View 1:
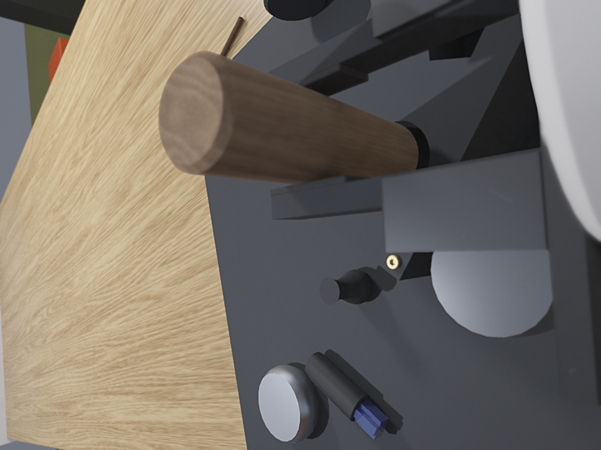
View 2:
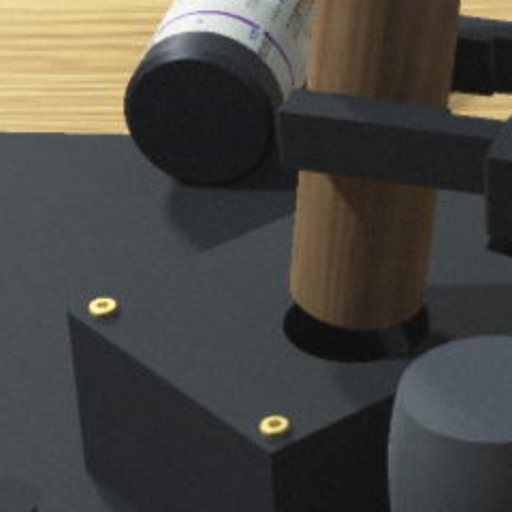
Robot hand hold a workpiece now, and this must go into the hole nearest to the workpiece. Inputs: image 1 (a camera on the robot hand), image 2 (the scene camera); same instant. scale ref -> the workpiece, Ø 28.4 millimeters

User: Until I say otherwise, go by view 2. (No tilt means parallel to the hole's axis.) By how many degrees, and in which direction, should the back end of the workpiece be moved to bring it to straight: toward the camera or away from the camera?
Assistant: 3°, away from the camera
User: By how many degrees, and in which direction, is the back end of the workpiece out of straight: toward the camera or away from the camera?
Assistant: 3°, toward the camera
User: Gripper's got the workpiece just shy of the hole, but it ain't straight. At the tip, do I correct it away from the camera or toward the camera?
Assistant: Toward
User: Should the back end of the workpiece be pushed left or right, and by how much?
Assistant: Left, 7°
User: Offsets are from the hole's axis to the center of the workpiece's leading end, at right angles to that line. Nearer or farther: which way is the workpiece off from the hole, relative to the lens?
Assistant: Nearer
